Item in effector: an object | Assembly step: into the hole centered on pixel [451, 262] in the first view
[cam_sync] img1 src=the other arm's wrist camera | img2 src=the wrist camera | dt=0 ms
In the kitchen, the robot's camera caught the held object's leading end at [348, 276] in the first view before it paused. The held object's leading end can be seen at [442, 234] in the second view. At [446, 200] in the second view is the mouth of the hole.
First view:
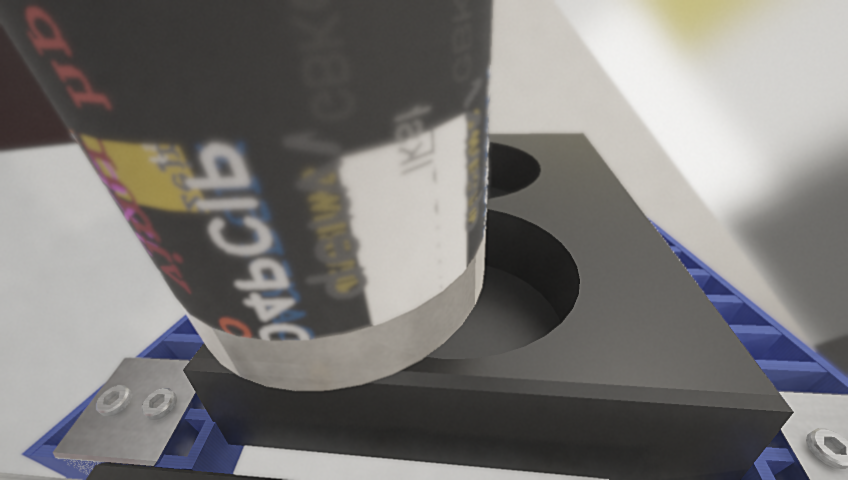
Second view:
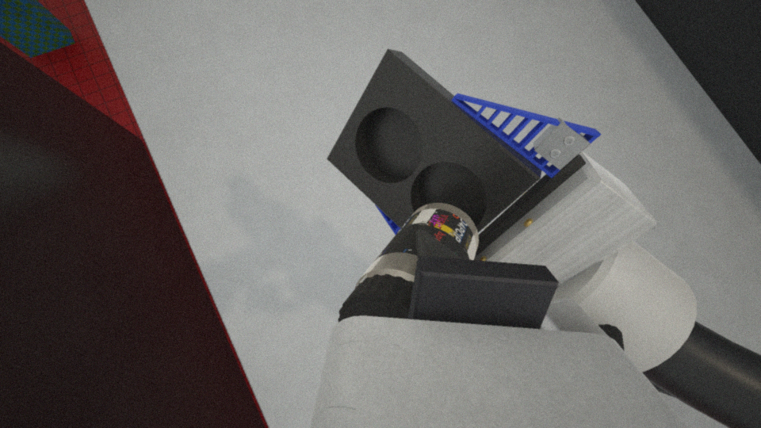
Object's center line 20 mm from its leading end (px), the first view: [318, 155]
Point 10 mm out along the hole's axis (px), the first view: [451, 214]
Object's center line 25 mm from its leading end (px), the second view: [429, 256]
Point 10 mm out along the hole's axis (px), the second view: [441, 206]
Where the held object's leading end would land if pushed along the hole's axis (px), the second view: [444, 231]
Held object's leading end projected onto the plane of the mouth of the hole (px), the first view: [353, 302]
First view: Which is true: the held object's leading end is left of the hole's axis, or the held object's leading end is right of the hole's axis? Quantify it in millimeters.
17 mm left
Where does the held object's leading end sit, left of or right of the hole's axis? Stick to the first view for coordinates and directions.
Left
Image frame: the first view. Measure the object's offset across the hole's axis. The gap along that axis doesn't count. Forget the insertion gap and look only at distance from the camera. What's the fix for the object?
Move it away from the camera.
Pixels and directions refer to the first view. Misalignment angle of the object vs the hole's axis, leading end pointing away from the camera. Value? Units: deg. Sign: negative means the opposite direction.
4
